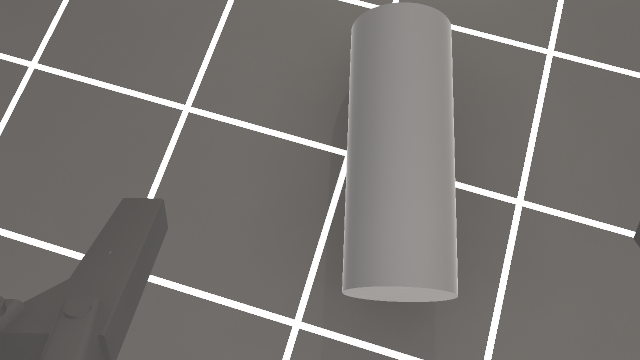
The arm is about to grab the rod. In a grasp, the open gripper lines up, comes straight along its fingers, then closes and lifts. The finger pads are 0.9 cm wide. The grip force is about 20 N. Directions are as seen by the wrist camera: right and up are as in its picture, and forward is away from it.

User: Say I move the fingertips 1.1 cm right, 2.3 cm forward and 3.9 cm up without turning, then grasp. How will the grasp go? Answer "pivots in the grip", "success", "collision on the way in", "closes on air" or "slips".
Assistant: closes on air

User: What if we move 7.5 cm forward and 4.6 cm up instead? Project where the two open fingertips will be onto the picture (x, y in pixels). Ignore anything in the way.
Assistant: [220, 74] and [526, 80]

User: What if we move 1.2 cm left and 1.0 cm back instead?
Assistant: [99, 217] and [609, 228]

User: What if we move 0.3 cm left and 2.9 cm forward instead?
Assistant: [183, 208] and [573, 216]

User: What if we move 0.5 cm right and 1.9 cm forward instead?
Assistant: [204, 210] and [620, 219]

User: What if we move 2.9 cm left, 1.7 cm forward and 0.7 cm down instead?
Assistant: [73, 237] and [493, 246]

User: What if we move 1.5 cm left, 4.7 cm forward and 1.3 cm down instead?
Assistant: [157, 248] and [508, 256]
